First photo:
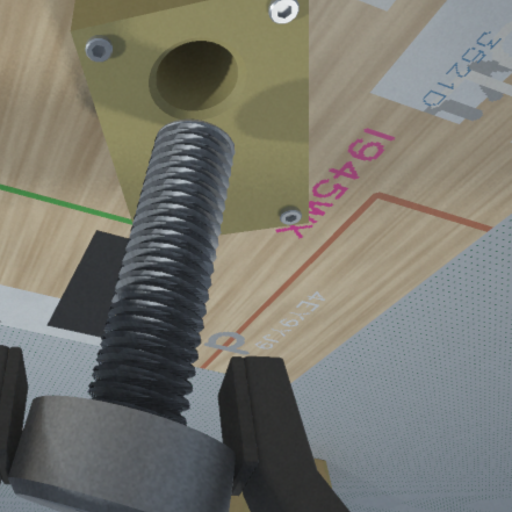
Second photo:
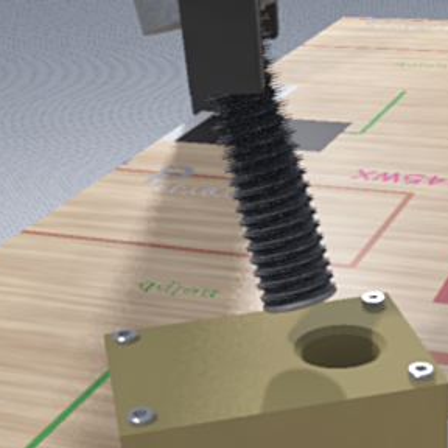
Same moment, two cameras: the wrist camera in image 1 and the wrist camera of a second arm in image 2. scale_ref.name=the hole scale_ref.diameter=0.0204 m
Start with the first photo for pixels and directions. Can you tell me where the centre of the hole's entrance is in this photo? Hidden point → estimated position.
(197, 81)

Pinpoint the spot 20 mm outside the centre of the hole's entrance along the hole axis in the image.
(204, 132)

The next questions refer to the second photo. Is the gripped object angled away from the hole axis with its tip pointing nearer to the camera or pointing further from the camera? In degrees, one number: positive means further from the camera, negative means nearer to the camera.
-13

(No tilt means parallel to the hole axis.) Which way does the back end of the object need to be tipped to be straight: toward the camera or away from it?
The back end needs to be tipped toward the camera.

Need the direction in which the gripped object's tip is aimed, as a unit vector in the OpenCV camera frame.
[0.25, 0.90, 0.35]

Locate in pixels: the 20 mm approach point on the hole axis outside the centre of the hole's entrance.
(337, 273)

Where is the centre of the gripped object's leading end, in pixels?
(300, 301)

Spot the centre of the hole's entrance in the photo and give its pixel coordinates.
(340, 346)

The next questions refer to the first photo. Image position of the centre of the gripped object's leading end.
(194, 144)

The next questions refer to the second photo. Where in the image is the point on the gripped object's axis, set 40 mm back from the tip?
(257, 139)

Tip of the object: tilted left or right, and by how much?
Right by 12°

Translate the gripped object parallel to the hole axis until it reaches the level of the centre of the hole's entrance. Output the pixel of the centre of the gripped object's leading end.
(303, 346)

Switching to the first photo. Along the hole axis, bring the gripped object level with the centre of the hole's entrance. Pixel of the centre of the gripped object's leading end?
(191, 112)

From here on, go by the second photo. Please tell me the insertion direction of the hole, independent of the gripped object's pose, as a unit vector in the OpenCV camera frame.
[0.05, 0.83, 0.56]

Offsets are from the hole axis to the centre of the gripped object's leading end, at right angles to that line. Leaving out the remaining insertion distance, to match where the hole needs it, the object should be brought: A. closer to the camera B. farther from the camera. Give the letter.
A

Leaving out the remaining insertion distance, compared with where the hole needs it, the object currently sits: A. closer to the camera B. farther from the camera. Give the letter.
B

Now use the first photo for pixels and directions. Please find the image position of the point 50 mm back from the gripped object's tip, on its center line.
(151, 337)

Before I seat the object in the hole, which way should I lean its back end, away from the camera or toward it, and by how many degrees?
Toward the camera, by 10 degrees.

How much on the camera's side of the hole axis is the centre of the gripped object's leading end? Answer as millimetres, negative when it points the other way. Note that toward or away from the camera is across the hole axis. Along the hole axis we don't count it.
-9

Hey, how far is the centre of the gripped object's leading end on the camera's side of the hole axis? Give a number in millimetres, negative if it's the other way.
-9
